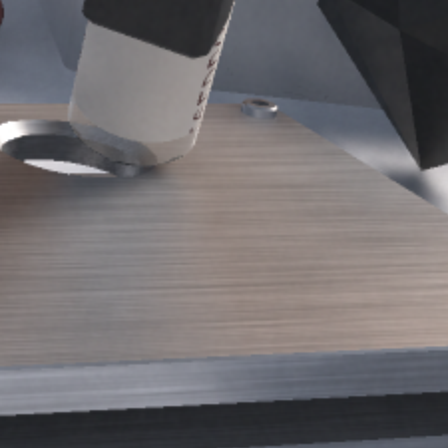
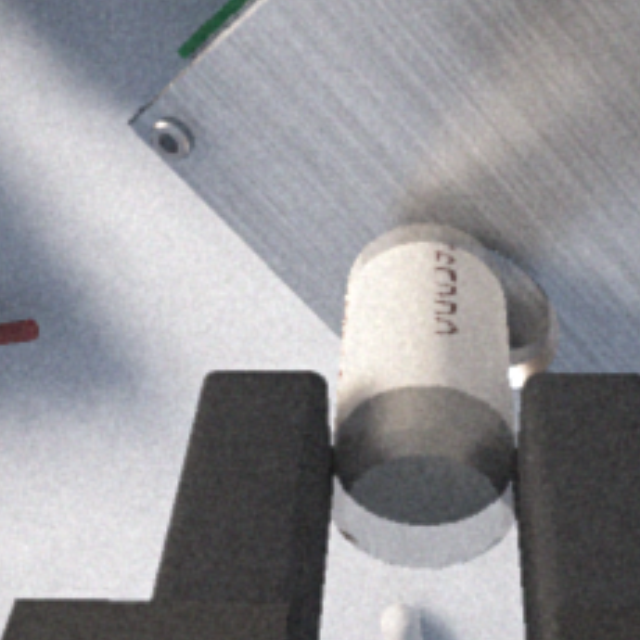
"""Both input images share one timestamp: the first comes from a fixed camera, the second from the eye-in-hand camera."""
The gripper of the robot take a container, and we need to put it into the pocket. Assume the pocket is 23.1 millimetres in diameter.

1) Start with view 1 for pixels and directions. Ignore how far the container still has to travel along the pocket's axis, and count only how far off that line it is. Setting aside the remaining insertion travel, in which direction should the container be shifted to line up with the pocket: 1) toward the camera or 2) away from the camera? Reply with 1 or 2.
1
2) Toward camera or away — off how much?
3 mm away from the camera.
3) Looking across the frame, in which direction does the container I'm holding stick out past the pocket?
To the right.
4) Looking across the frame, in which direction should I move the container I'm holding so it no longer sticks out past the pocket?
To the left.
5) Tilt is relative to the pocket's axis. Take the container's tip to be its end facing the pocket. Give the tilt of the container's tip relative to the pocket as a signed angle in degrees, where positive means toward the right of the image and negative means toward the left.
-3°
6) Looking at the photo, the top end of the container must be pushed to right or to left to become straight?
left
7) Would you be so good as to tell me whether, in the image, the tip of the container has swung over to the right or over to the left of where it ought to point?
It has swung 3° over to the left.
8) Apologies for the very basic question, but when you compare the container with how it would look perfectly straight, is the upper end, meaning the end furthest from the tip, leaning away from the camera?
No
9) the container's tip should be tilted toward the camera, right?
yes
